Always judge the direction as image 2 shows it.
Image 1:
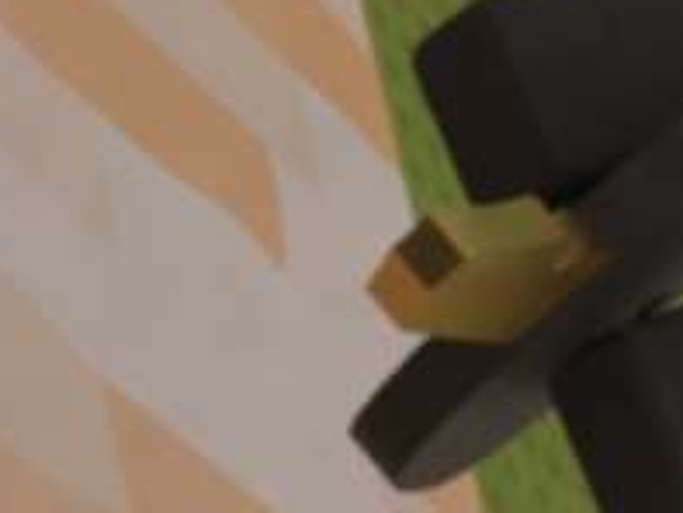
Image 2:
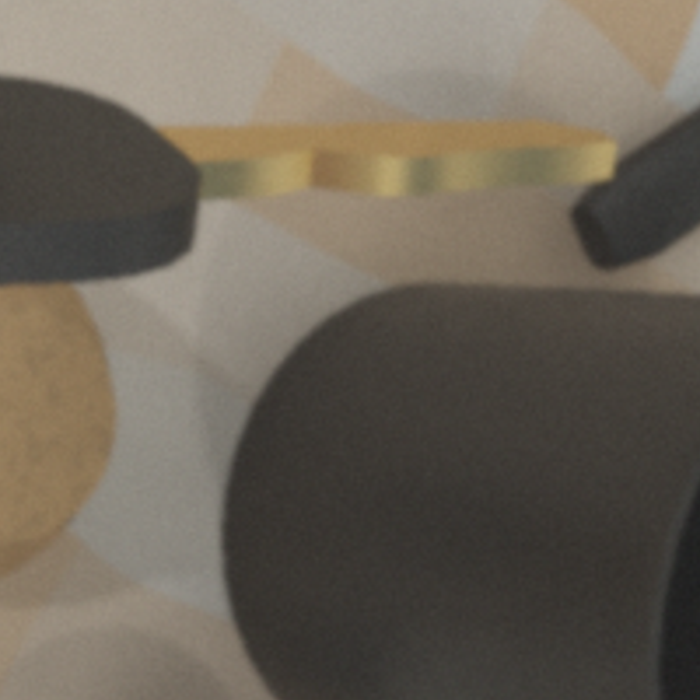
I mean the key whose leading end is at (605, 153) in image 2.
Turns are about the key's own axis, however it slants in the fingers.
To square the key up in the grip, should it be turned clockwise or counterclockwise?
Counterclockwise
